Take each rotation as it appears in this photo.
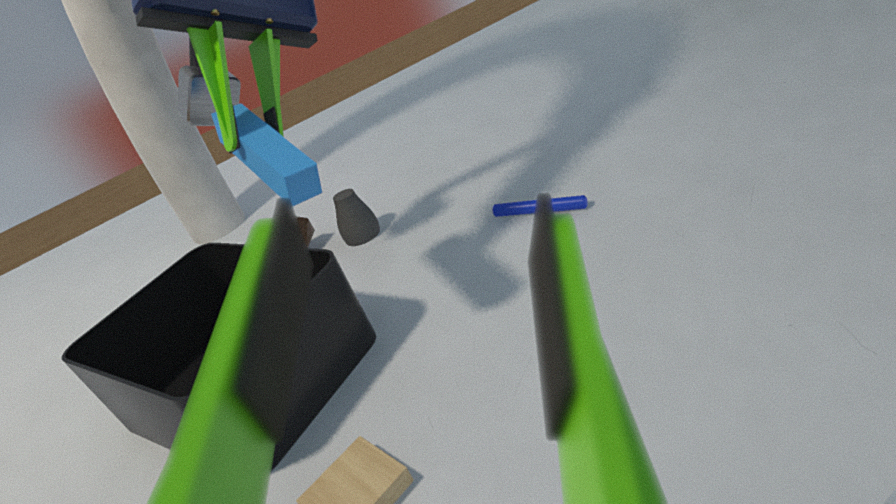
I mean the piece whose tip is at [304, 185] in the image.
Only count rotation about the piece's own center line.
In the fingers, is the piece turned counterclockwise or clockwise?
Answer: Counterclockwise

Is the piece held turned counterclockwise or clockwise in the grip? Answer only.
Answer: Counterclockwise

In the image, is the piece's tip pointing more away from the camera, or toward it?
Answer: Toward
